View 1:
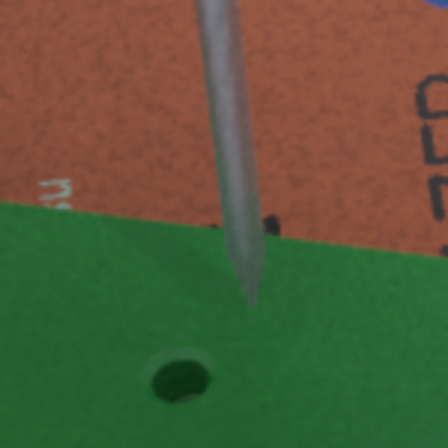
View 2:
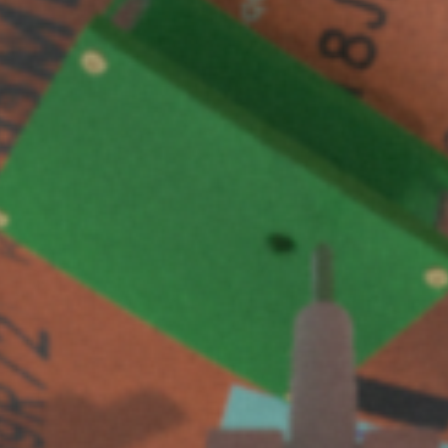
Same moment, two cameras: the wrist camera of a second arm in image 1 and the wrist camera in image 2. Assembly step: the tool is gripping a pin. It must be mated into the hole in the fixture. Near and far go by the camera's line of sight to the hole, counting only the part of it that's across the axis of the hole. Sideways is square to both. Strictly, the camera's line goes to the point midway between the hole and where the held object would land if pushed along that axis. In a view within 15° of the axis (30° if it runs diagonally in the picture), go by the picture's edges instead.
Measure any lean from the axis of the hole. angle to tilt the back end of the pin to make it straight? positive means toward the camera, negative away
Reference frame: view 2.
-22°
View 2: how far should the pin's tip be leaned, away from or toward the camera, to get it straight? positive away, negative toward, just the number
-22°
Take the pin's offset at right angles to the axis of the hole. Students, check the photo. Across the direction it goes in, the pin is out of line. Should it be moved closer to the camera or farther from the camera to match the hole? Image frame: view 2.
Farther
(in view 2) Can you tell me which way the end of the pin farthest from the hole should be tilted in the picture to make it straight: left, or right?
Left
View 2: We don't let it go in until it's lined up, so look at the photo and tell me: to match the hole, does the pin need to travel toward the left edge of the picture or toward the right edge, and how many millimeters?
Toward the left edge, 8.7 mm
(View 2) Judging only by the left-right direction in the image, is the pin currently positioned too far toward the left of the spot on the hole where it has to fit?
No
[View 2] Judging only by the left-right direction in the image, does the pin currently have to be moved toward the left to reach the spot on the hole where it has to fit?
Yes
